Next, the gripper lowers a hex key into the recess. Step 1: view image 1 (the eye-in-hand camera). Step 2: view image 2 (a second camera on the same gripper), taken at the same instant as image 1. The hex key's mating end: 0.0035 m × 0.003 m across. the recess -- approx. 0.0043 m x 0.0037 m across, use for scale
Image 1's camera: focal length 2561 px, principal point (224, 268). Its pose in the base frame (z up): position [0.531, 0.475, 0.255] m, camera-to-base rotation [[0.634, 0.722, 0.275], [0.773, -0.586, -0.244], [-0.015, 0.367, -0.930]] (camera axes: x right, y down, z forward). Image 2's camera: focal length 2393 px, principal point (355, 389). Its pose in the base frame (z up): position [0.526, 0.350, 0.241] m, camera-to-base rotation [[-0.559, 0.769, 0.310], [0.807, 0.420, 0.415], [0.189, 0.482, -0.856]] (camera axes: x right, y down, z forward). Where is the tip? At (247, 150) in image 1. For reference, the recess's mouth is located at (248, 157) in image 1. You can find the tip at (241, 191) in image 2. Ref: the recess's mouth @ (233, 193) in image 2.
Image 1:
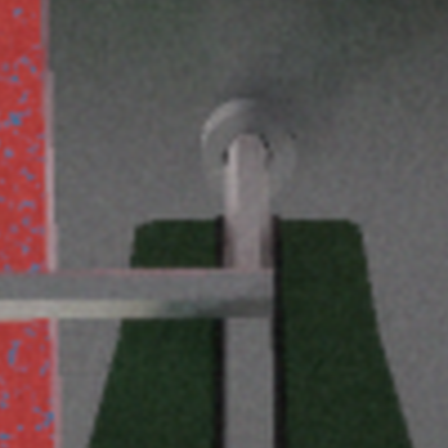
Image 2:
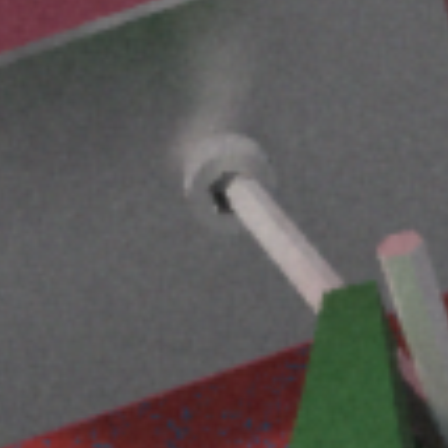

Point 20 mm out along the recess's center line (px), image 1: (246, 235)
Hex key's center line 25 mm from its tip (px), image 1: (247, 203)
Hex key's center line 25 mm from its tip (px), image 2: (329, 296)
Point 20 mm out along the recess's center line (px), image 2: (266, 287)
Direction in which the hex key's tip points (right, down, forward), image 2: [-0.34, -0.43, 0.84]
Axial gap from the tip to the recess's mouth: 0.0004 m
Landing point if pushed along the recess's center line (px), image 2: (241, 189)
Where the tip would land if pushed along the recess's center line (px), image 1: (247, 149)
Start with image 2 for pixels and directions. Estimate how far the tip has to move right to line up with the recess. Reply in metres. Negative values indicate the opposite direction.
-0.0008
